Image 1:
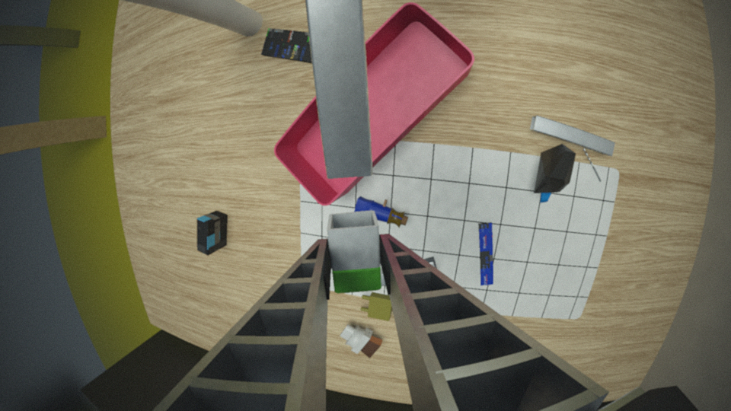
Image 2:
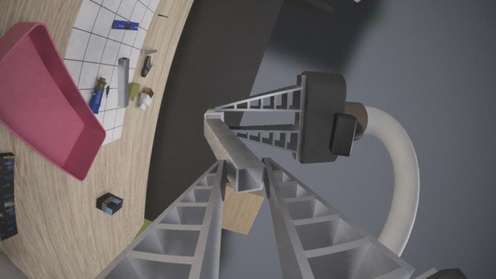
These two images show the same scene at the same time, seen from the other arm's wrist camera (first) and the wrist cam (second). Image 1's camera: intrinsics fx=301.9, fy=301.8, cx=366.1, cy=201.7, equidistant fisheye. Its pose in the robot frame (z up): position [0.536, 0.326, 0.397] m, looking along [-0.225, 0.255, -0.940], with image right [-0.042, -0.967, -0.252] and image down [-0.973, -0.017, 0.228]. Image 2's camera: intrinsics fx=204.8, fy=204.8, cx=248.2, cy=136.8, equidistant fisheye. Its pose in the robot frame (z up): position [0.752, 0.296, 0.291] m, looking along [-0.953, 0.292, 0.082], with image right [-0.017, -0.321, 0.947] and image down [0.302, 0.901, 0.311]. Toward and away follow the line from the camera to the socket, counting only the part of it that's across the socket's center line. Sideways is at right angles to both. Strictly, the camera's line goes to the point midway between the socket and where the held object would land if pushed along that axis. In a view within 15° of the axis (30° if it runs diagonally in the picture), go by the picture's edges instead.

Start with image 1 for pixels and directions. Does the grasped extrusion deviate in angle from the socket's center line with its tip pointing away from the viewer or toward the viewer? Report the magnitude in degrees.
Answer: 19° away

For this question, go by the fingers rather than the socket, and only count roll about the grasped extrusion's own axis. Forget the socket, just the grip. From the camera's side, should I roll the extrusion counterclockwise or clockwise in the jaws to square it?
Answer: counterclockwise

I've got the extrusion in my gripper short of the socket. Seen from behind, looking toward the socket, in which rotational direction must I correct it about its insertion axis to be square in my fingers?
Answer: Counter-clockwise

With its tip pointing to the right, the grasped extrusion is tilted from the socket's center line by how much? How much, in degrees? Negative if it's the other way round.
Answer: 1

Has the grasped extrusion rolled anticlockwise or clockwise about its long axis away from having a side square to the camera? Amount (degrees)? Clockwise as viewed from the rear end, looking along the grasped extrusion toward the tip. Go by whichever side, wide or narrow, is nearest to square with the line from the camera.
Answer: 3° clockwise

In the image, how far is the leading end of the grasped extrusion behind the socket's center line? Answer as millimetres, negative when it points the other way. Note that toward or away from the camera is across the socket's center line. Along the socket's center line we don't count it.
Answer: -1.7

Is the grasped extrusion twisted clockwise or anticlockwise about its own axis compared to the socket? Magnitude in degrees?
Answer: 3° clockwise
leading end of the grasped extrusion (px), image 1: (350, 166)
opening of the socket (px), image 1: (352, 219)
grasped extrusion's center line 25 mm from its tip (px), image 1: (345, 114)
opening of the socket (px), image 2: (213, 122)
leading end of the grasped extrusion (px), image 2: (212, 126)
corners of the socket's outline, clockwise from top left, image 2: (205, 114), (221, 114), (221, 129), (206, 129)
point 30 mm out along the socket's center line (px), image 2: (210, 128)
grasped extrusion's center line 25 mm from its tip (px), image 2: (217, 133)
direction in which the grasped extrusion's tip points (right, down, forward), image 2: [-0.36, -0.33, 0.87]
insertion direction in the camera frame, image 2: [-0.04, -0.32, 0.95]
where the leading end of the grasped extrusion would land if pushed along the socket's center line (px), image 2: (214, 121)
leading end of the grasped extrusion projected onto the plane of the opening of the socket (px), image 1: (354, 220)

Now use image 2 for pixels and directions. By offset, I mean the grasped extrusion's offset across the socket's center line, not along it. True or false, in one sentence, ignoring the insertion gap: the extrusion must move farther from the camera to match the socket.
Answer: True, it must move farther from the camera.

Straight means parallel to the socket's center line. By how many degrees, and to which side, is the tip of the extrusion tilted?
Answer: 17° to the left
